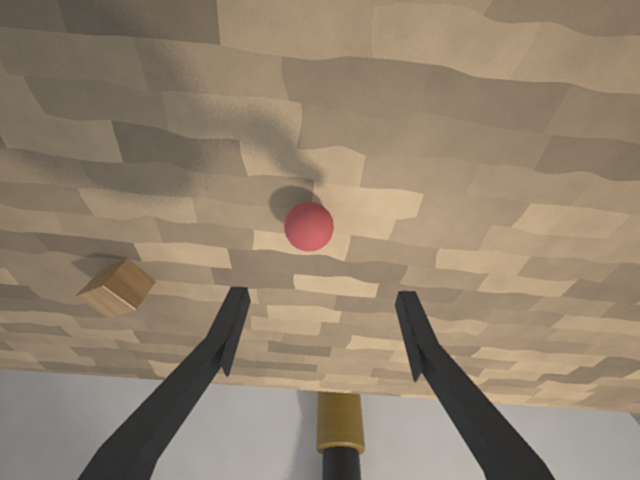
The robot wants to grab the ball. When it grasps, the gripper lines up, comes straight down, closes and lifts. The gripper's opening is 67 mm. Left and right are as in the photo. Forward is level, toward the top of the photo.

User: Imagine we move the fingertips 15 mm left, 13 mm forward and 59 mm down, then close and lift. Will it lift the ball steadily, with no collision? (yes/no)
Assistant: no

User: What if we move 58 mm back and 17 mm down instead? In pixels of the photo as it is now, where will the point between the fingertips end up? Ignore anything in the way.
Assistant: [322, 334]

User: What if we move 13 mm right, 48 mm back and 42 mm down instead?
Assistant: [341, 295]

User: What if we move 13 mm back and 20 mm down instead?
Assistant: [323, 282]

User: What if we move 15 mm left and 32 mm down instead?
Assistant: [296, 250]

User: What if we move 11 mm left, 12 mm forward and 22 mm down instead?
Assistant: [300, 245]

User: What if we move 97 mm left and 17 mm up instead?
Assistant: [86, 323]

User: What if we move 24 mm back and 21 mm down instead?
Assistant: [322, 294]

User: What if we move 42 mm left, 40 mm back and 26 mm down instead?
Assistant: [256, 302]
